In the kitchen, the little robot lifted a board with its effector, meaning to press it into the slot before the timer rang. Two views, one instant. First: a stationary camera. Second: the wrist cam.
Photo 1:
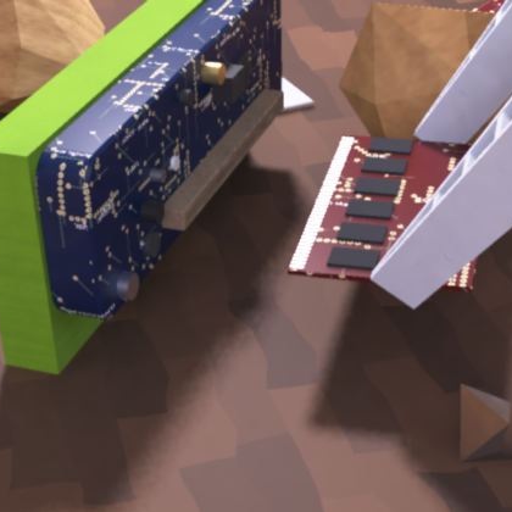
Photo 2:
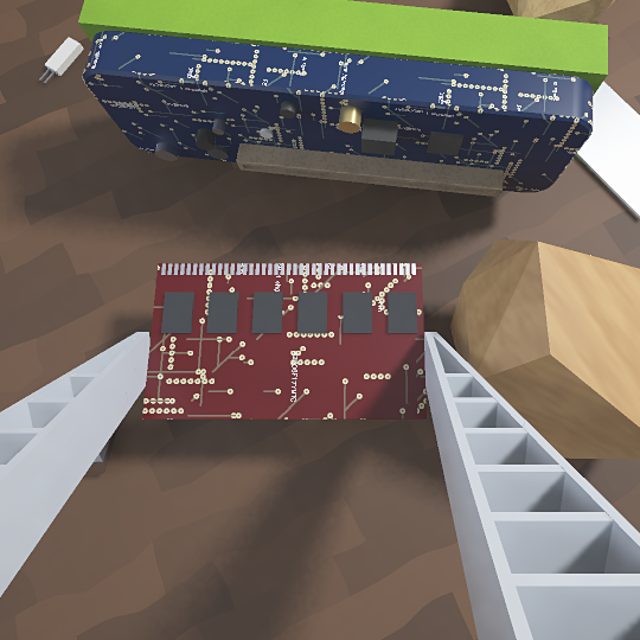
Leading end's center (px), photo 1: [317, 198]
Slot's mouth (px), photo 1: [238, 155]
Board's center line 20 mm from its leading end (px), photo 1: [385, 204]
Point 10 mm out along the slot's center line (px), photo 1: [268, 159]
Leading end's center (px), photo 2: [290, 263]
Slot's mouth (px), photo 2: [368, 179]
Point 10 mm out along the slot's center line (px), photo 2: [364, 207]
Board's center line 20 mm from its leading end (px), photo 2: [288, 324]
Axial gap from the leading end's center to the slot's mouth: 32.6 mm
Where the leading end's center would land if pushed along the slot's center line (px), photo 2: [304, 171]
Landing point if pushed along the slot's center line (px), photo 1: [213, 183]
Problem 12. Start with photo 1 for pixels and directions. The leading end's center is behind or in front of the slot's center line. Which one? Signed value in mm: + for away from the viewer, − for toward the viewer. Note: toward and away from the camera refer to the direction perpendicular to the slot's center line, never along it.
-19.5
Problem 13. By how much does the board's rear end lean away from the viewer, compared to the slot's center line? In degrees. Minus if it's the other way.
5.7
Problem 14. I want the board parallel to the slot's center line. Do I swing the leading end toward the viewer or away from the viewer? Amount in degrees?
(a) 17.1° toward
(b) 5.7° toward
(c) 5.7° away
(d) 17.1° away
c
